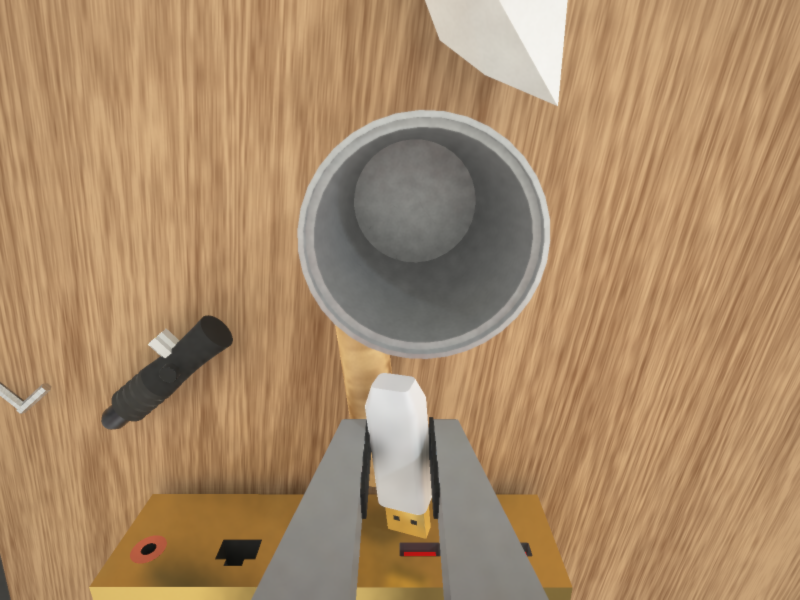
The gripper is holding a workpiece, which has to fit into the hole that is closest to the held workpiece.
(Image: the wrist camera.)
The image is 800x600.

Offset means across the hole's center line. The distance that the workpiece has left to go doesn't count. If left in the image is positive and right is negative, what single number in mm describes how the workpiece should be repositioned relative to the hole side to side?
-3.3 mm

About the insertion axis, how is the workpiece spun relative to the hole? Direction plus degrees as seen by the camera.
CW 21°

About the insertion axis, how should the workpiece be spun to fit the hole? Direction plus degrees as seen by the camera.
CCW 21°

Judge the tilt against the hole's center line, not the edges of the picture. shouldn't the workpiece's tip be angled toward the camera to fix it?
yes

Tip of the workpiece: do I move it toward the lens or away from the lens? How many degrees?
Toward the lens, 4°

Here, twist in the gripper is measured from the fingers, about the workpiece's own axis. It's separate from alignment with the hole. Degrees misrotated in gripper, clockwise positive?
+21°

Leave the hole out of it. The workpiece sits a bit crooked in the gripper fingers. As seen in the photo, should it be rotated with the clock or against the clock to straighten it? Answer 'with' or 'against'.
against

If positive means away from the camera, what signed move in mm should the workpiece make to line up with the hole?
+0.9 mm

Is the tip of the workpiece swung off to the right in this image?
Yes.

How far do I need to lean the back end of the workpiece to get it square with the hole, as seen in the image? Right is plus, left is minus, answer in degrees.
5°

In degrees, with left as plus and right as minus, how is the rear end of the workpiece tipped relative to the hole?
+5°
